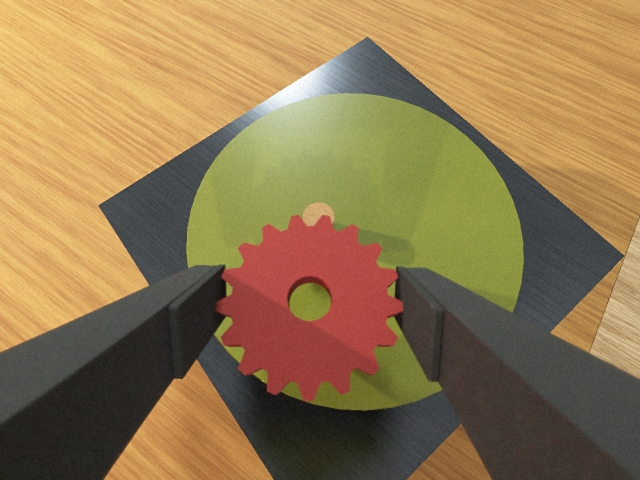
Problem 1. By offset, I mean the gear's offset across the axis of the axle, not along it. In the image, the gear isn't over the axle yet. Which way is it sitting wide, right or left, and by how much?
Left, 5 mm

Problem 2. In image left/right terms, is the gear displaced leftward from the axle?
Yes

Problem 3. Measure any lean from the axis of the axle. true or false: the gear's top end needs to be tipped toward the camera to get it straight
true

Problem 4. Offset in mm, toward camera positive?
34 mm

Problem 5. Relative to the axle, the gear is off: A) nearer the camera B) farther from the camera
A

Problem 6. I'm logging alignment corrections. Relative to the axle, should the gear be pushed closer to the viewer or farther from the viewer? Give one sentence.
It should be pushed farther from the viewer.
